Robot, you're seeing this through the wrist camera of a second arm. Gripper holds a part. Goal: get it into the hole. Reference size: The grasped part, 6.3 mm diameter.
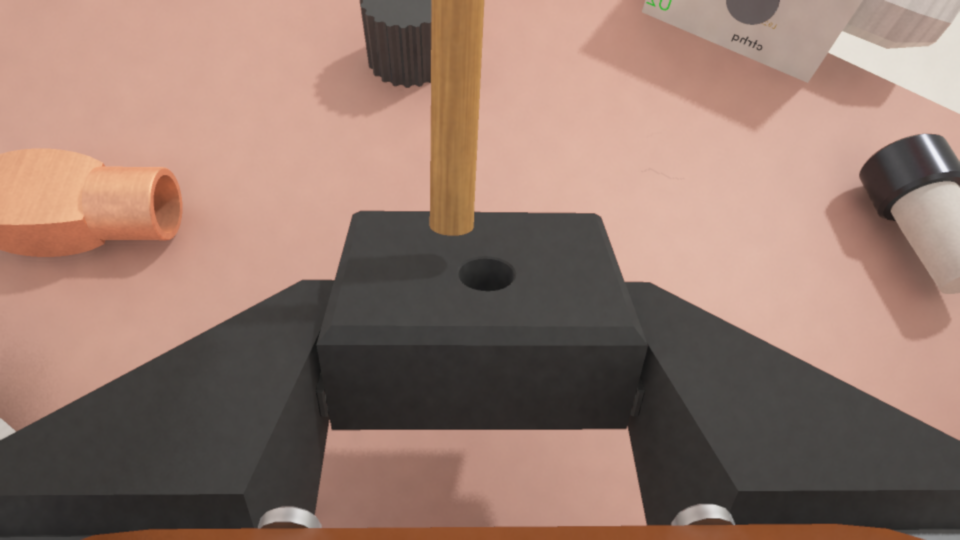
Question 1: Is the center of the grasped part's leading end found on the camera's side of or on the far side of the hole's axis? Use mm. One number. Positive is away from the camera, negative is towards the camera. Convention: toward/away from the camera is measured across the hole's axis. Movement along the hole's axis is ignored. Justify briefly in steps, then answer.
Tip at [451, 225], hole at [486, 273]
Gap along the axis ≈ 6.3 mm
Pushed straight in, it lands at [451, 261]
Its miss has a component of 10.6 px away from the camera
Scale that way ≈ 3.94 px/mm
Offset = 10.6 / 3.94 = 2.7 mm
Answer: 2.7
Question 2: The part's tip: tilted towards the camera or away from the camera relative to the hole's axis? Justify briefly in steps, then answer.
Tip at [451, 225]
20 mm back along its center line: [455, 83]
If it were straight, that would be at [451, 87]
The difference has a component of 5.7 px away from the camera
At about 2.74 px/mm, that's 5.7 / 2.74 = 2.1 mm
Its back end leans asin(2.1 / 20) = 6° that way, so its tip points towards the camera
Answer: towards
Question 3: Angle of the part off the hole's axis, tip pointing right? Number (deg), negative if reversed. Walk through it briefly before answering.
Tip at [451, 225]
20 mm back along its center line: [455, 83]
If it were straight, that would be at [451, 87]
The difference has a component of 3.5 px right
At about 7.98 px/mm, that's 3.5 / 7.98 = 0.4 mm
Its back end leans asin(0.4 / 20) = 1° that way, so its tip points left
Answer: -1
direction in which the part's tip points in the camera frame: [-0.05, 0.86, 0.50]
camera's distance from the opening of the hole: 9.0 cm
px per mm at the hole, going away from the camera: 4.0
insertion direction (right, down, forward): [-0.03, 0.81, 0.59]
